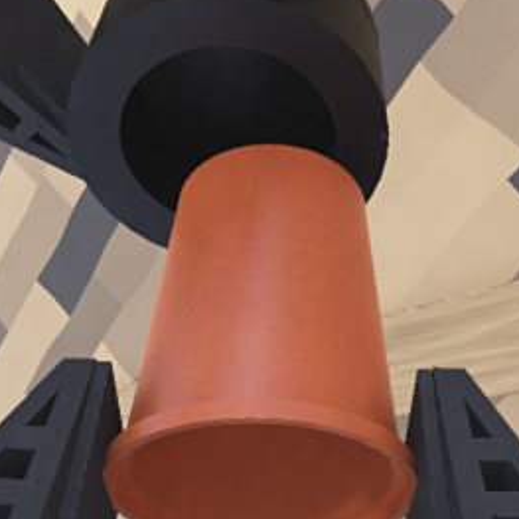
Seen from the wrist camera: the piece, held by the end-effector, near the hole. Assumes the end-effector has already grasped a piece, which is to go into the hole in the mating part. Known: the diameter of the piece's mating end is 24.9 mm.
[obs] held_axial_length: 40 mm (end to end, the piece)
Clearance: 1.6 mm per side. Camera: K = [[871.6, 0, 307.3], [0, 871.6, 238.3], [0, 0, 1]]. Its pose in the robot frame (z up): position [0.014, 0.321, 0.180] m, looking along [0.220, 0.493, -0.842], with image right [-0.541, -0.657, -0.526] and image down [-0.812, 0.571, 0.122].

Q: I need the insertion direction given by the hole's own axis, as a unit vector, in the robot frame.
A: [0.69, 0.00, -0.72]

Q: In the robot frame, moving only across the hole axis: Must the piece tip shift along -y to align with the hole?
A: yes

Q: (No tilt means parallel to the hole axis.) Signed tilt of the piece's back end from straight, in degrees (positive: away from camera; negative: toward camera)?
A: +9°

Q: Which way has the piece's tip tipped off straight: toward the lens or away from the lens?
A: Toward the lens, by 9°.

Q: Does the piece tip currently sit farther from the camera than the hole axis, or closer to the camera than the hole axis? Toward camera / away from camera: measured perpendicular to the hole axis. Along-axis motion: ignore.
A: farther

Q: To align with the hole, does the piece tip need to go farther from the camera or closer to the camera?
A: closer

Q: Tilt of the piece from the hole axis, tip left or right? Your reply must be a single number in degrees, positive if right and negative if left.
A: -1

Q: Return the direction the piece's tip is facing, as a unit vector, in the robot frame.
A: [0.76, -0.12, -0.64]

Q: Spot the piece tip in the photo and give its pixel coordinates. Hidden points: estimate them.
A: (272, 211)

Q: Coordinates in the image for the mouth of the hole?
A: (228, 143)

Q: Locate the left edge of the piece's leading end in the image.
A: (179, 204)

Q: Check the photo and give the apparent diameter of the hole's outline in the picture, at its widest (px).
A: 218 px

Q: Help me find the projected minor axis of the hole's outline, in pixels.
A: 179 px

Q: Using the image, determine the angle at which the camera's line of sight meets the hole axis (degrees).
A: 35°

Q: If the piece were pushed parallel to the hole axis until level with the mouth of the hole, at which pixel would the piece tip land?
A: (273, 199)

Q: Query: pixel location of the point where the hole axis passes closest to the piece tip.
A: (227, 155)
